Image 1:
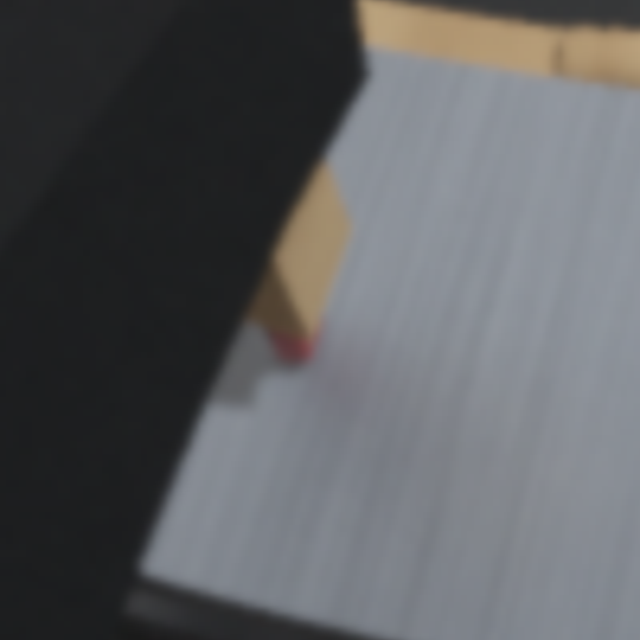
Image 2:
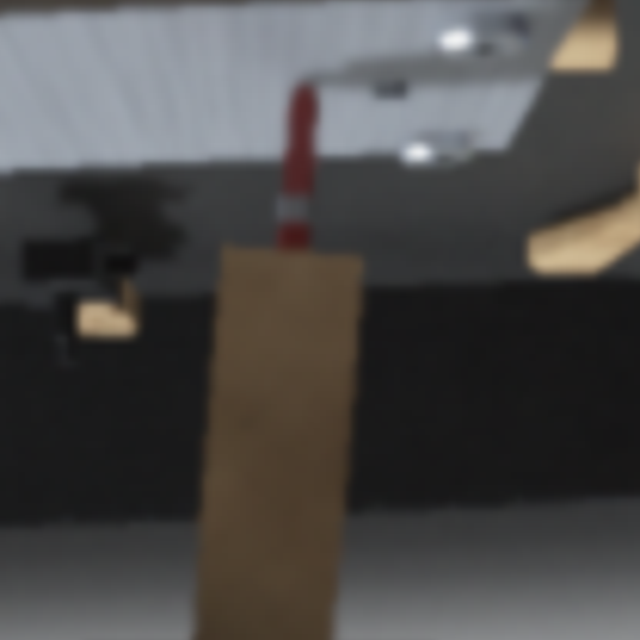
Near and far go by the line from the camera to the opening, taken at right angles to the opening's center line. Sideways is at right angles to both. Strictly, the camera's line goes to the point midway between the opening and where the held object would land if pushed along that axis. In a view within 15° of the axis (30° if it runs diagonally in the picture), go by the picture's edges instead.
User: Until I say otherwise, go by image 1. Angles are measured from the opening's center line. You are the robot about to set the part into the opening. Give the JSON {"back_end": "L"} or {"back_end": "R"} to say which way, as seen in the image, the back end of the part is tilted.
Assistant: {"back_end": "R"}

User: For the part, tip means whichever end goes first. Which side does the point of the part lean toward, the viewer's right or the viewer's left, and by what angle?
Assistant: The viewer's left, 5°

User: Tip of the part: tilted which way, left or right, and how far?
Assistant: 5° to the left

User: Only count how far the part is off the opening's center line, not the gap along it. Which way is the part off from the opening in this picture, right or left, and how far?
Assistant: Right, 0.9 mm

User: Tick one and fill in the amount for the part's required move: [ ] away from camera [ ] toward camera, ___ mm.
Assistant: Away from camera, 6.6 mm
